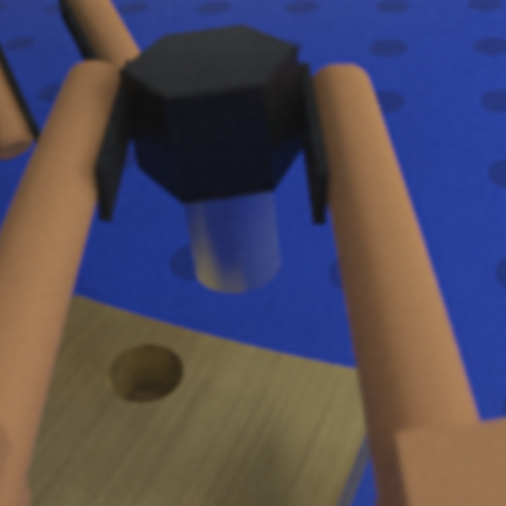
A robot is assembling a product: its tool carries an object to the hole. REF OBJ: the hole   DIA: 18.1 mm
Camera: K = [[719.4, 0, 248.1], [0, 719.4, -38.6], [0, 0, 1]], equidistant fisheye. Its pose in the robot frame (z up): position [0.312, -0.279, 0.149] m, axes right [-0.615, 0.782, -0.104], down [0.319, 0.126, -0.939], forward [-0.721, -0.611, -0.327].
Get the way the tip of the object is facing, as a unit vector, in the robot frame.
[0.04, 0.03, -1.00]
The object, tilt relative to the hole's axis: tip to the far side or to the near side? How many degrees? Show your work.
If it were straight, the object would be seen about 47° from end-on
It's seen about 50° from end-on
Its top leans 50 - 47 = 3° to the far side, so its tip points to the near side
So: 3° to the near side
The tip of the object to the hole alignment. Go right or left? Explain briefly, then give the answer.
Tip at (237, 264), hole at (145, 372)
Gap along the axis ≈ 36.4 mm
Pushed straight in, it lands at (256, 377)
Its miss has a component of 106.8 px right
Scale that way ≈ 4.42 px/mm
Offset = 106.8 / 4.42 = 24.2 mm
So: Left
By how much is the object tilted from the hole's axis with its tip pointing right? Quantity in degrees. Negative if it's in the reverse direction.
-1
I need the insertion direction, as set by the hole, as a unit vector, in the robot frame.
[0.00, 0.00, -1.00]
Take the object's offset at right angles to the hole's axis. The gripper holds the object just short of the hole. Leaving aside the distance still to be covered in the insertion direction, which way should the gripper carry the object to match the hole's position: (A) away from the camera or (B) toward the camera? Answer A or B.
A
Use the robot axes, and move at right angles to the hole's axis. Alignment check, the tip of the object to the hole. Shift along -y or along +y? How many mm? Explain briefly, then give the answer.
Move right ≈ -24.2 mm, along [-0.78, 0.62, 0.00]
Move to the far side ≈ 8.5 mm, along [-0.62, -0.78, 0.00]
y: -24.2 × 0.62 + 8.5 × -0.78 = -21.6 mm
So: 21.6 mm -y
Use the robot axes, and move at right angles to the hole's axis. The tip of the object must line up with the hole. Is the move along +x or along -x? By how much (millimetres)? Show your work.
Move right ≈ -24.2 mm, along [-0.78, 0.62, 0.00]
Move to the far side ≈ 8.5 mm, along [-0.62, -0.78, 0.00]
x: -24.2 × -0.78 + 8.5 × -0.62 = 13.6 mm
So: 13.6 mm +x
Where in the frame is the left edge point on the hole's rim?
(107, 379)
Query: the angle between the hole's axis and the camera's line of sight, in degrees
40
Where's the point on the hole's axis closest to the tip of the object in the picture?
(110, 261)
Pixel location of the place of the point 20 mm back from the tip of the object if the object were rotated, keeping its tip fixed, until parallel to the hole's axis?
(225, 184)
